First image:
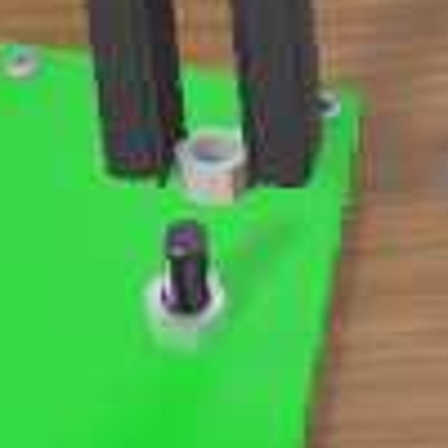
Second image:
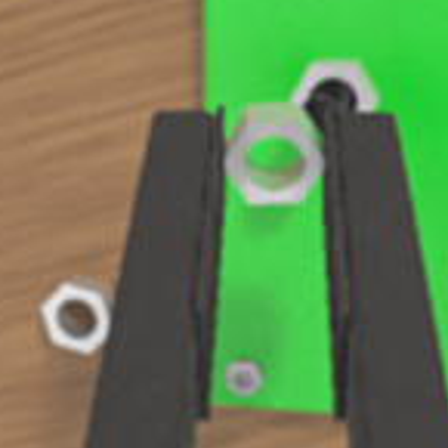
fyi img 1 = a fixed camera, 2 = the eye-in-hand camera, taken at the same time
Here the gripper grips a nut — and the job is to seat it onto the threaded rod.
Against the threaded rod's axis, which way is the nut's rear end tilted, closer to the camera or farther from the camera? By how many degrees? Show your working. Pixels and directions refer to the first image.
Leading end at (218, 184)
10 mm back along its center line: (211, 114)
If it were straight, that would be at (220, 129)
The difference has a component of 17.3 px farther from the camera
At about 6.01 px/mm, that's 17.3 / 6.01 = 2.9 mm
Its rear end leans asin(2.9 / 10) = 17° that way, so its leading end points closer to the camera
Answer: 17° farther
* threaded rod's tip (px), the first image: (187, 235)
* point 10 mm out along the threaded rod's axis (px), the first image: (187, 183)
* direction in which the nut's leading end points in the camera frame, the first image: [0.09, 0.94, 0.33]
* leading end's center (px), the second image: (274, 142)
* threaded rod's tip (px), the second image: (320, 120)
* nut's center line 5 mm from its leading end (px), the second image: (274, 163)
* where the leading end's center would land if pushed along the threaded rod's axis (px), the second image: (288, 124)
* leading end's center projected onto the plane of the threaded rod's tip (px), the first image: (217, 236)

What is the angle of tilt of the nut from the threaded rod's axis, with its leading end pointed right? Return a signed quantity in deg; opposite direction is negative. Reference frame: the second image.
-9

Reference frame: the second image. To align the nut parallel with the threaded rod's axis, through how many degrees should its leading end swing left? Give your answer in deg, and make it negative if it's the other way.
-9
